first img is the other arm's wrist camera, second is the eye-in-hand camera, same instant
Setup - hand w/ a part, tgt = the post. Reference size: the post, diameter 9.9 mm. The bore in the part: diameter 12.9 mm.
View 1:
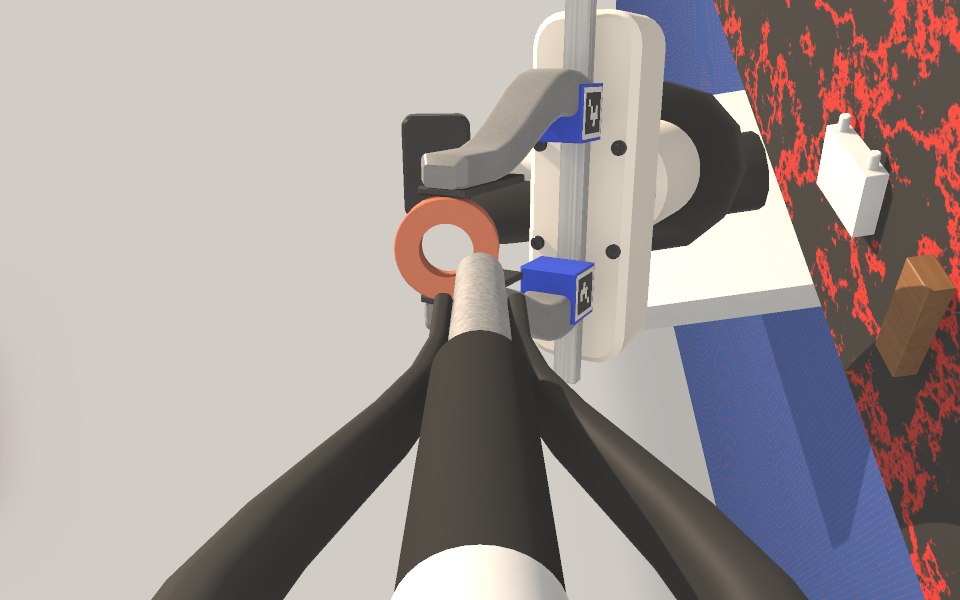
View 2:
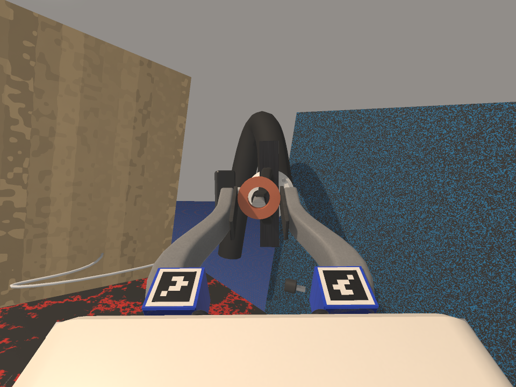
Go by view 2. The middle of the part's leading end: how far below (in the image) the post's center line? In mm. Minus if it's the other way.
-8.0

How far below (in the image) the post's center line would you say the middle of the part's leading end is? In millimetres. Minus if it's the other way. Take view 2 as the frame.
-8.0

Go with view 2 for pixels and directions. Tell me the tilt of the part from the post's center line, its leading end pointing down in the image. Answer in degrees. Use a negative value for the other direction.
-3
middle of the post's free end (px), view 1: (480, 275)
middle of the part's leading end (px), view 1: (446, 250)
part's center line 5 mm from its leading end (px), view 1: (448, 246)
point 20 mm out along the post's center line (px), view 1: (480, 252)
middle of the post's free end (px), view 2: (258, 206)
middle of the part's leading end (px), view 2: (258, 196)
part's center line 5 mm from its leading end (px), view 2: (258, 197)
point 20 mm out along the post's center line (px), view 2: (258, 209)
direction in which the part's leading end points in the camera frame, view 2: [-0.01, -0.10, 0.99]
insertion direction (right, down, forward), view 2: [0.00, -0.06, 1.00]
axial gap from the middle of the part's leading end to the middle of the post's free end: 22.6 mm
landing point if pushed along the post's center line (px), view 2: (258, 194)
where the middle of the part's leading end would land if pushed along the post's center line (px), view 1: (441, 276)
